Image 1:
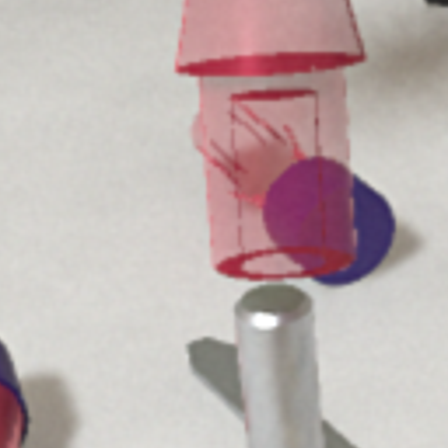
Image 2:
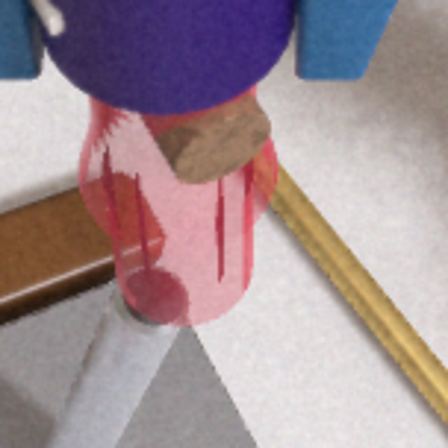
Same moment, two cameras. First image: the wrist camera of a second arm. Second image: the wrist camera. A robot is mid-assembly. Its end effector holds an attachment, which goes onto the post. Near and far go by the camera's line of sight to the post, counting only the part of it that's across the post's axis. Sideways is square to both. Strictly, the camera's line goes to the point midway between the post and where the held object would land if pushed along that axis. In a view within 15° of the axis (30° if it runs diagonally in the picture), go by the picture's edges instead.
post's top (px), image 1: (272, 299)
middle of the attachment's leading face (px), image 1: (284, 263)
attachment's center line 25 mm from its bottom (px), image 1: (268, 34)
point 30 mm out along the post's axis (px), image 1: (250, 48)
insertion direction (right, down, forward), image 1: [0.06, 0.90, 0.44]
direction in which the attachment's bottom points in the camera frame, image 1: [0.06, 0.98, 0.20]
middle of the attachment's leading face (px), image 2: (184, 264)
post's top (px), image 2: (153, 297)
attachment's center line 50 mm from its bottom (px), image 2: (167, 5)
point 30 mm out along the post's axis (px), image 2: (215, 172)
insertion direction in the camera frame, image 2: [-0.25, 0.55, 0.79]
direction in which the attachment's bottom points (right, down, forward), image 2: [0.00, 0.58, 0.81]
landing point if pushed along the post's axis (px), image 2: (173, 286)
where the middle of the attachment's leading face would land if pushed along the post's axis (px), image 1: (288, 308)
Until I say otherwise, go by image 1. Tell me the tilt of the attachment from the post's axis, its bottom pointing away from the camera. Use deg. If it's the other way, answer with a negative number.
-14.6
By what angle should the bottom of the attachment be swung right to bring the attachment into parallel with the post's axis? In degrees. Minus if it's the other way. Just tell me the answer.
+1.0
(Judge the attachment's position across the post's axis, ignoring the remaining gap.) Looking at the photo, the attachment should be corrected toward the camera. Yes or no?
No
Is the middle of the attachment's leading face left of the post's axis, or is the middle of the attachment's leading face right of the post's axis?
right
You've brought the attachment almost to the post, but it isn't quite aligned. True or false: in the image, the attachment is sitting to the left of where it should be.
False
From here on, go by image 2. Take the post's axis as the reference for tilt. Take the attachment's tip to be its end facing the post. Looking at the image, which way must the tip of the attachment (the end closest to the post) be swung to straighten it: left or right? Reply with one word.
left
